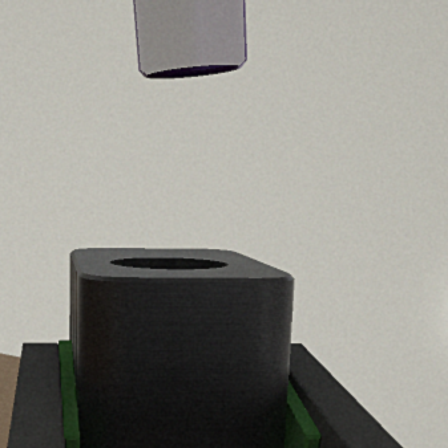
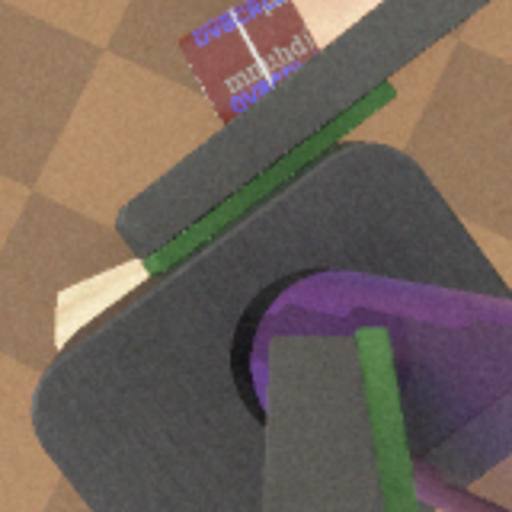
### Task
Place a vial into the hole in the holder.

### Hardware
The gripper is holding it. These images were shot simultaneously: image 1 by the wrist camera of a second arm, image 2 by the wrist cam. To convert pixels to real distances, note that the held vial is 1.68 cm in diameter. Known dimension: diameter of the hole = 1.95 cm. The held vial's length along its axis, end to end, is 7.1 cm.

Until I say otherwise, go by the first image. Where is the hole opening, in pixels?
(168, 263)

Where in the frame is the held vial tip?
(192, 71)

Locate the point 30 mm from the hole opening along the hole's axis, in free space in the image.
(174, 73)

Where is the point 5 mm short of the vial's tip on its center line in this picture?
(190, 37)

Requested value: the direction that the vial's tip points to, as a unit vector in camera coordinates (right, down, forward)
[0.11, 0.91, 0.40]

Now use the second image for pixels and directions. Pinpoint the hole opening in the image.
(321, 357)

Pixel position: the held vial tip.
(336, 359)

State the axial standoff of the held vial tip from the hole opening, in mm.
30.1

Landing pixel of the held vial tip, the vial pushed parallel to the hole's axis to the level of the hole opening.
(320, 329)

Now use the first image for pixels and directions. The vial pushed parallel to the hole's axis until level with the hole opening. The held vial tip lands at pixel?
(185, 264)

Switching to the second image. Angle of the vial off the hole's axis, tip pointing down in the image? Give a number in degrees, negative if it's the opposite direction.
1

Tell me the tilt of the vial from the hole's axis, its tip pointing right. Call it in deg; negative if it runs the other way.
-13

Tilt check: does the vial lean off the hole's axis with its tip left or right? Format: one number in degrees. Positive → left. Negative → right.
13

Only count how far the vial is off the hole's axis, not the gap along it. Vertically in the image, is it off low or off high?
High

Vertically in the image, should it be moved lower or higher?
Lower

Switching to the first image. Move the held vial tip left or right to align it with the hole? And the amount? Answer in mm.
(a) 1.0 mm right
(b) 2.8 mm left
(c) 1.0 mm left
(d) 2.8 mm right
b

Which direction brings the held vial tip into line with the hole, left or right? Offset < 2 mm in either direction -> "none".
left
